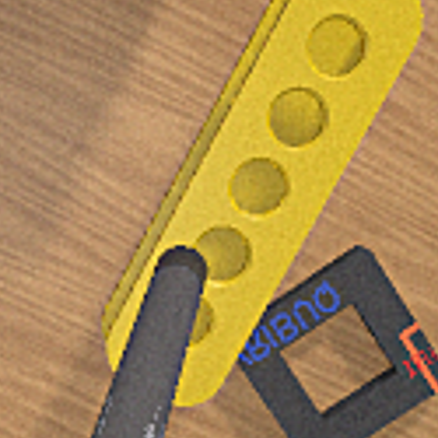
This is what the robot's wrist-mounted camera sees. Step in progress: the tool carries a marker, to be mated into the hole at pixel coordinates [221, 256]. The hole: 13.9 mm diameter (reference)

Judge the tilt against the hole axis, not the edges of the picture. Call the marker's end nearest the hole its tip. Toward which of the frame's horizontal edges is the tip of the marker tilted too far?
Toward the top edge
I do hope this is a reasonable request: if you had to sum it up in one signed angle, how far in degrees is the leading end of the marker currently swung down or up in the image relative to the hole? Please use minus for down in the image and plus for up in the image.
+14°
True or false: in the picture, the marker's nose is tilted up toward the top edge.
True
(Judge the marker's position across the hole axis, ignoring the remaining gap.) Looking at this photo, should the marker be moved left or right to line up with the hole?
It should be moved right.
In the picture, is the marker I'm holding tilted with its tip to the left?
No
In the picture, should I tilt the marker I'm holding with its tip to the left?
Yes
